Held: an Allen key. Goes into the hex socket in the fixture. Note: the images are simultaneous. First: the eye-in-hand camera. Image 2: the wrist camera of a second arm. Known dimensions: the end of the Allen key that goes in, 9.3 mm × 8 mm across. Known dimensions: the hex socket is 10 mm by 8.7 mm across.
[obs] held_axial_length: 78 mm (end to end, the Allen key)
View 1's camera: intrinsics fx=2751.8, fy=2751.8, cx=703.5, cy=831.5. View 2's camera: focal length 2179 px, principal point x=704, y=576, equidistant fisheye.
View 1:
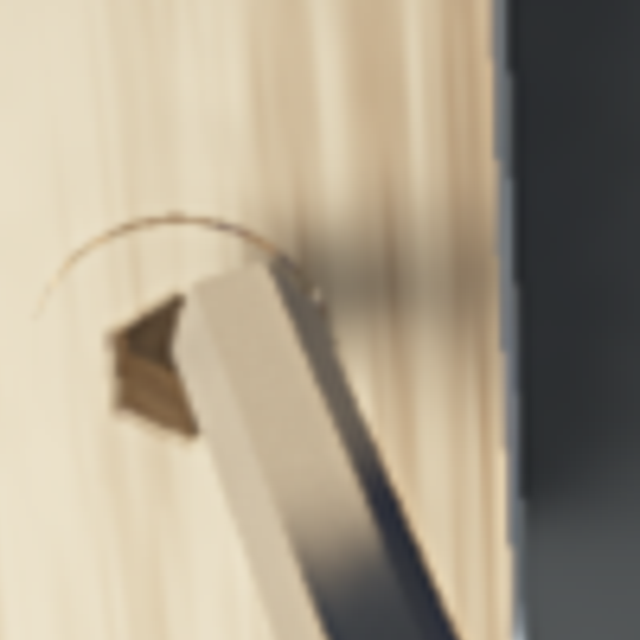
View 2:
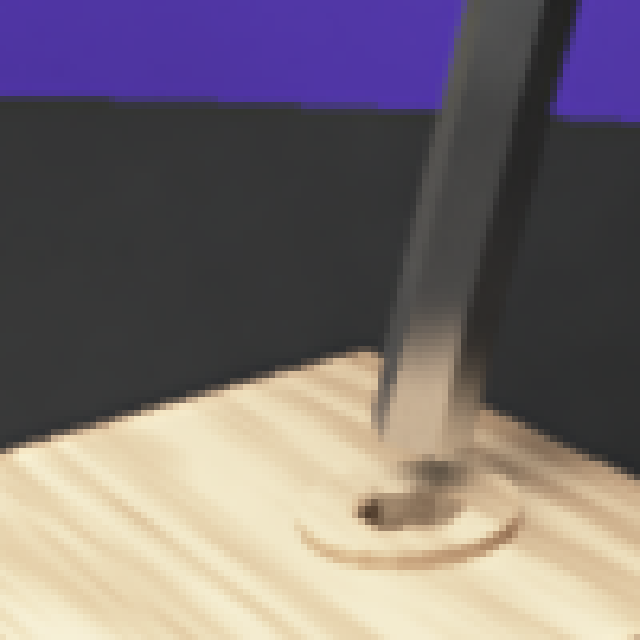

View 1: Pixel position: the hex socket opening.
x=184, y=371
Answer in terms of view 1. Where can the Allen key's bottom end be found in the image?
x=242, y=322
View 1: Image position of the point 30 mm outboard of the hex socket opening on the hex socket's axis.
x=168, y=563
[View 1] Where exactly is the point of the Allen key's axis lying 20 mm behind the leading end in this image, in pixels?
x=309, y=493
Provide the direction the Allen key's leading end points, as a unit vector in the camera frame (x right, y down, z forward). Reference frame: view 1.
[-0.31, -0.62, 0.72]
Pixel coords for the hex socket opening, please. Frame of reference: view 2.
x=409, y=505
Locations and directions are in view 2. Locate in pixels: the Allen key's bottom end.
x=418, y=439
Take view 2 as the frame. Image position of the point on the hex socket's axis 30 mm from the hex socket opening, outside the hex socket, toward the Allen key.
x=392, y=166
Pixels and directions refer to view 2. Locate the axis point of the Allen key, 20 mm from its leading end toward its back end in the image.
x=467, y=228
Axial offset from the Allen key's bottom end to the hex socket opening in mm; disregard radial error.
3.7 mm
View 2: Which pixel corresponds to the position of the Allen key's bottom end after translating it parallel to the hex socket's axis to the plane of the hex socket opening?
x=420, y=477
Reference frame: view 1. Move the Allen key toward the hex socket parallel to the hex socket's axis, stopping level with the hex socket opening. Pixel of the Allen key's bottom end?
x=243, y=303
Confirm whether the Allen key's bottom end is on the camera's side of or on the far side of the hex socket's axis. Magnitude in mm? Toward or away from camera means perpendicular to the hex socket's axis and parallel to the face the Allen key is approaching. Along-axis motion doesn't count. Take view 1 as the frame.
4.9 mm to the camera's side
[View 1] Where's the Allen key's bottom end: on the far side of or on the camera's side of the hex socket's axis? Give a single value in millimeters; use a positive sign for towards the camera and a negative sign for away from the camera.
4.9
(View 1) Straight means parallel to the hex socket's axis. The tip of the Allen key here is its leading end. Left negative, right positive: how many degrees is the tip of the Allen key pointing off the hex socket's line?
-12°
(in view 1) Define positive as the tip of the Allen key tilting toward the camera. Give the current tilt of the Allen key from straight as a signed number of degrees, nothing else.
9
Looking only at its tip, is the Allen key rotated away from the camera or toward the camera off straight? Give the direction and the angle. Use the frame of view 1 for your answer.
Toward the camera, 9°
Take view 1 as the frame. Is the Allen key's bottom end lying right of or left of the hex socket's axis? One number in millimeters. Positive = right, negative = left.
3.4
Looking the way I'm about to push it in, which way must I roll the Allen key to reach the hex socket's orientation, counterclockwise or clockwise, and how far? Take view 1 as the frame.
Counterclockwise, 18°.
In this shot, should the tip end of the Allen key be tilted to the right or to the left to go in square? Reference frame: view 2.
It should be tilted to the right.
